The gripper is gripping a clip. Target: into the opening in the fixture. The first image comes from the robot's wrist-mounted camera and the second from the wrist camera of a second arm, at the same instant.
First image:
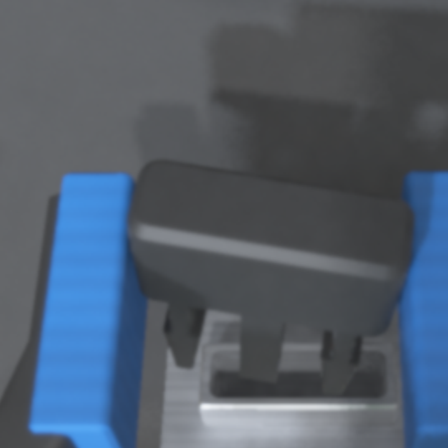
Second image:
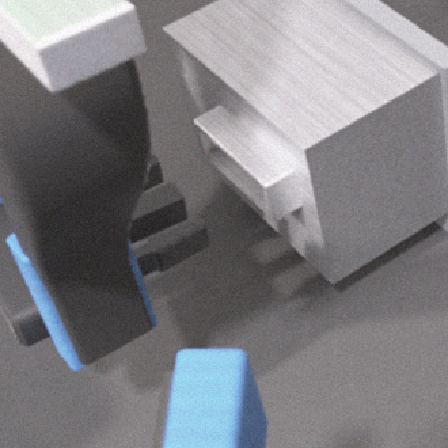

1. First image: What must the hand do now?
Swing the clip's tail end 4° to the left and 4° away from the viewer, pivoting on its leading end. Twist it 9° anticlockwise, as seen from its tail end. Move the clip 4.7 mm to the right and 3.5 mm away from the viewer. Then guide it straight in.
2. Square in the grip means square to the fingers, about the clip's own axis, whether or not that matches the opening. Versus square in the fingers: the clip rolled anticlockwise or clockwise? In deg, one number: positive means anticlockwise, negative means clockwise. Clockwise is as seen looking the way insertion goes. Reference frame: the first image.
-9
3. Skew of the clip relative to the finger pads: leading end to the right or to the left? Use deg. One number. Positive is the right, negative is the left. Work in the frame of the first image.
-4
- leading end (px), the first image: (261, 358)
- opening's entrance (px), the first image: (298, 374)
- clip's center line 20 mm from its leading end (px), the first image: (266, 293)
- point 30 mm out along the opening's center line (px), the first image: (294, 268)
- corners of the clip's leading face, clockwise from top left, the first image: (184, 322), (347, 350), (341, 396), (174, 367)
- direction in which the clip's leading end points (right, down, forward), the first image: [-0.04, 0.50, 0.87]
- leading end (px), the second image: (181, 199)
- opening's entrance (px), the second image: (232, 170)
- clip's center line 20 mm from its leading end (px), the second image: (84, 242)
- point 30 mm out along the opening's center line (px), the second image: (101, 244)
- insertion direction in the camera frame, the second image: [0.78, -0.53, 0.32]
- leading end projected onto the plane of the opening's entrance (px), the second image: (240, 166)
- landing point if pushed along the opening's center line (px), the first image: (266, 400)
